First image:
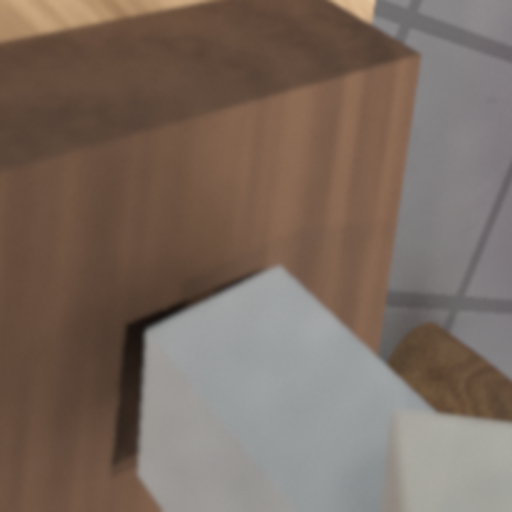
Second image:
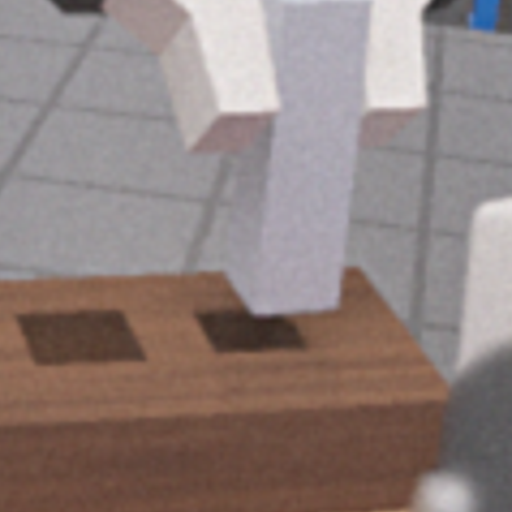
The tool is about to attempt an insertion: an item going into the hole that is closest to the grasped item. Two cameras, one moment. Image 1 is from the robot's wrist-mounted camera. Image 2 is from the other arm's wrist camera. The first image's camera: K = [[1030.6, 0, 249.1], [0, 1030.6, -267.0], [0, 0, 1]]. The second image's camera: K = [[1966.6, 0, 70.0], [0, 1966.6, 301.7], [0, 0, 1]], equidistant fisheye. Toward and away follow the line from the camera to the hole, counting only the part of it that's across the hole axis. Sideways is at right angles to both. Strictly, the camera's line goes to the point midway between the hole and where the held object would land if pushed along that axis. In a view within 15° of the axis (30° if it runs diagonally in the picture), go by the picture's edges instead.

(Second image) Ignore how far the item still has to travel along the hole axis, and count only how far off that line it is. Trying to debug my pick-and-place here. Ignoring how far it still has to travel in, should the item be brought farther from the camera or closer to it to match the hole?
Closer
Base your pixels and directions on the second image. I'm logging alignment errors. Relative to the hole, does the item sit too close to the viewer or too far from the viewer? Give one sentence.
It sits too far from the viewer.
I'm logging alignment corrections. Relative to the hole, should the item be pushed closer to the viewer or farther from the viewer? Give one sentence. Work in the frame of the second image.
It should be pushed closer to the viewer.
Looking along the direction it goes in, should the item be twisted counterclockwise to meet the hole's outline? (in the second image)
No.
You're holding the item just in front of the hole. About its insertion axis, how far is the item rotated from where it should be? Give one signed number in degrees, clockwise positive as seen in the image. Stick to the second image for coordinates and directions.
-3°
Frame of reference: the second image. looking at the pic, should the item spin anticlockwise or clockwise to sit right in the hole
clockwise
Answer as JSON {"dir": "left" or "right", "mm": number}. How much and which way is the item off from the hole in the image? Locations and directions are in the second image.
{"dir": "right", "mm": 4}
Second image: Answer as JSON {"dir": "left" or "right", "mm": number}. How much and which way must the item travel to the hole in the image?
{"dir": "left", "mm": 4}
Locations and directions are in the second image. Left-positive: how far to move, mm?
4 mm
